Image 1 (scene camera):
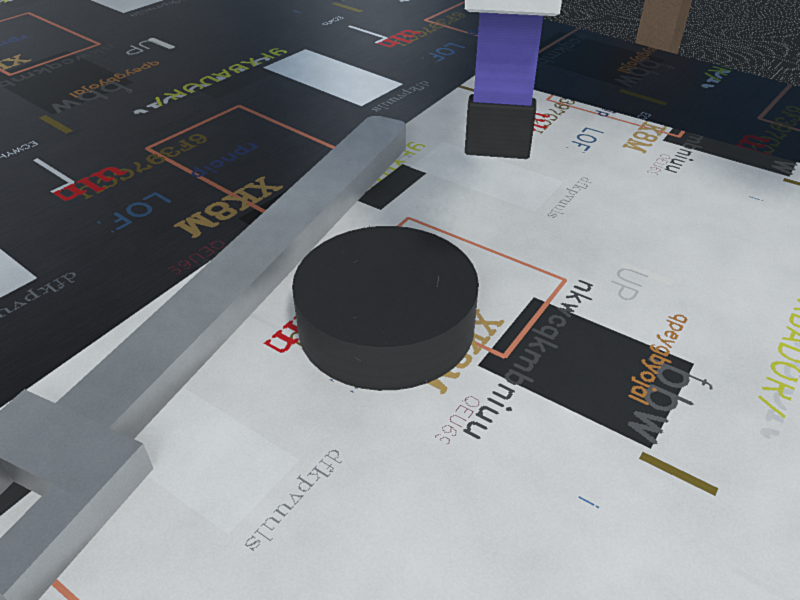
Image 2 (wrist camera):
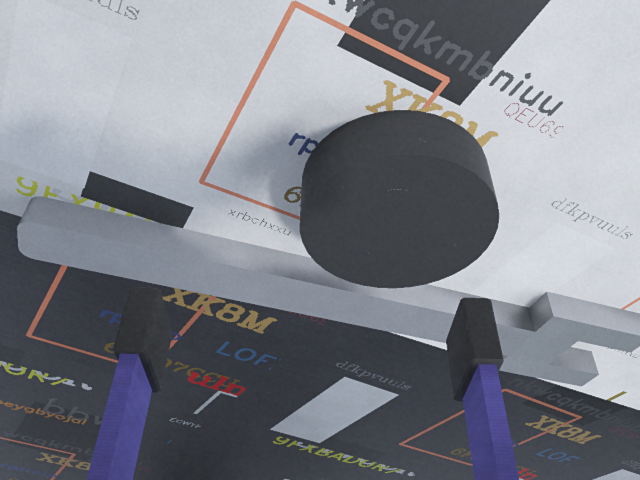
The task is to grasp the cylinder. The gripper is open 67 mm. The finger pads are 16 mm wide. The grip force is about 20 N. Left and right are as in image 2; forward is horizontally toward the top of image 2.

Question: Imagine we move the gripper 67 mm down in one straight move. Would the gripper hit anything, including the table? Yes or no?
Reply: Yes
